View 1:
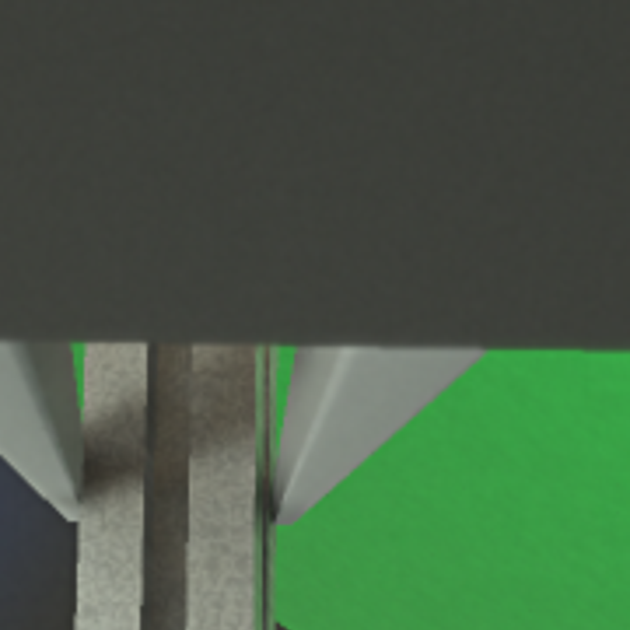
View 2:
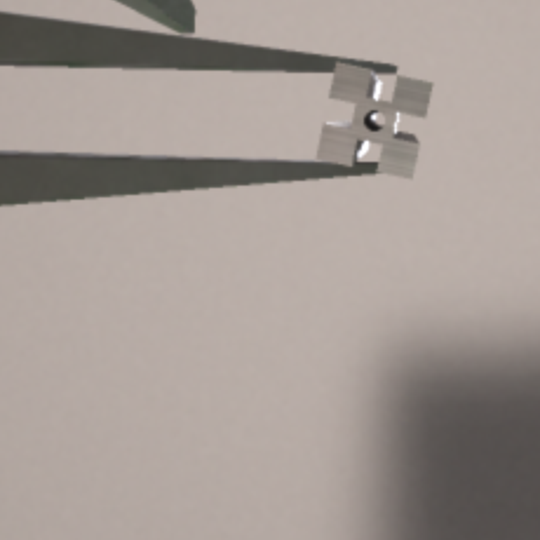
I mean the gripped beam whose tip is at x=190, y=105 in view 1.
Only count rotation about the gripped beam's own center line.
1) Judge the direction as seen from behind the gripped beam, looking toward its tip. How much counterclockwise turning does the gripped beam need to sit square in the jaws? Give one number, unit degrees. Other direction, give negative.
-10.6
